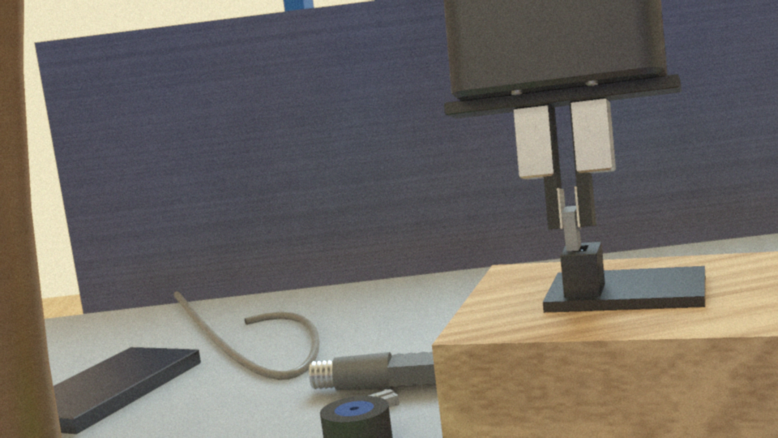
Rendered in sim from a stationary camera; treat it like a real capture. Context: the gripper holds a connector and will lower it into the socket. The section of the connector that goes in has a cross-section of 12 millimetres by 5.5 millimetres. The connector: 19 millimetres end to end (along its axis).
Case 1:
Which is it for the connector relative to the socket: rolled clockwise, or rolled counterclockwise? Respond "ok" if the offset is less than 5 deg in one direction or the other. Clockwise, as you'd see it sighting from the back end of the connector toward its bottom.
ok
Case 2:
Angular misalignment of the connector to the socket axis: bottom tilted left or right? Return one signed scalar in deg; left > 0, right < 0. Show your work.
Bottom at (574, 248)
10 mm back along its center line: (571, 227)
If it were straight, that would be at (572, 227)
The difference has a component of 0.5 px left
At about 2.17 px/mm, that's 0.5 / 2.17 = 0.2 mm
Its back end leans asin(0.2 / 10) = 1° that way, so its bottom points right
Final answer: -1
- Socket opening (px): (581, 248)
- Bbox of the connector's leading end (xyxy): [566, 244, 581, 251]
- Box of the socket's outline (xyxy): [572, 244, 589, 252]
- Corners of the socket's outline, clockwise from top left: (576, 245), (589, 244), (586, 251), (572, 252)
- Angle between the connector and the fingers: 12 deg
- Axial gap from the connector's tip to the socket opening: 0.2 mm
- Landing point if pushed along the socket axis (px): (574, 248)
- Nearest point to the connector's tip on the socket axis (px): (581, 247)
